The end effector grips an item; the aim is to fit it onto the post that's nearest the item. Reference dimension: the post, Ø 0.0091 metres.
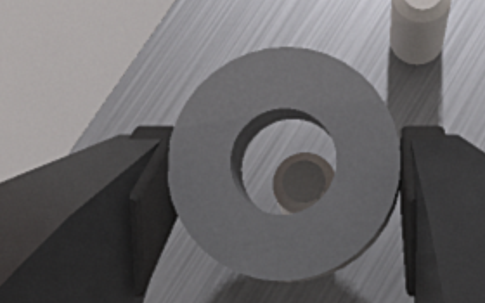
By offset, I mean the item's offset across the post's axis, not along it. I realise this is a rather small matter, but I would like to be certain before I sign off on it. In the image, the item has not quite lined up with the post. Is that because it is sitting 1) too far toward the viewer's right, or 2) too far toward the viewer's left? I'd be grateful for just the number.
2

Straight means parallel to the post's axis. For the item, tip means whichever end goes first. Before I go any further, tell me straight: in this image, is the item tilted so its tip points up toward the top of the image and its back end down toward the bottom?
Yes

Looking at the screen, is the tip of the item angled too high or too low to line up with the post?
Too high

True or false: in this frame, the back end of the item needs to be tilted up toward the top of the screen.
True

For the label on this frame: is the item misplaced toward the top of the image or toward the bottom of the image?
Top

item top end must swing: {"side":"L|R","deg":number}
{"side":"R","deg":2.9}
